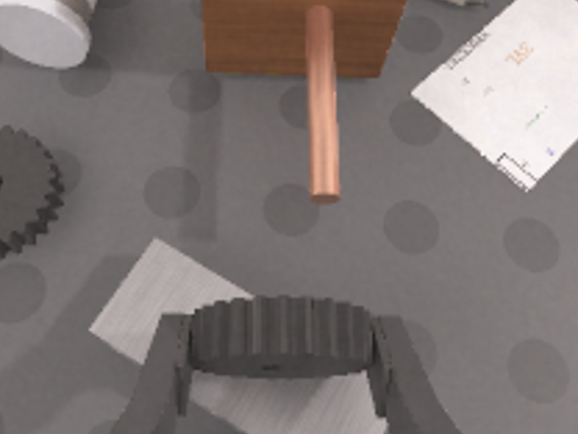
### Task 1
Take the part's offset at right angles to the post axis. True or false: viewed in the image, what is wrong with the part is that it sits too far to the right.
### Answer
False
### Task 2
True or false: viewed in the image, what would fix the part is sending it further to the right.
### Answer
True
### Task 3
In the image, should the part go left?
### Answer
No
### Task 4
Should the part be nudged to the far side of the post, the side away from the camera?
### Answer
Yes
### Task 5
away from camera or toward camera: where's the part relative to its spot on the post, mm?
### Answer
toward camera, 5.9 mm
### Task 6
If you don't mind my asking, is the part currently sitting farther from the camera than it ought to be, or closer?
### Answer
closer
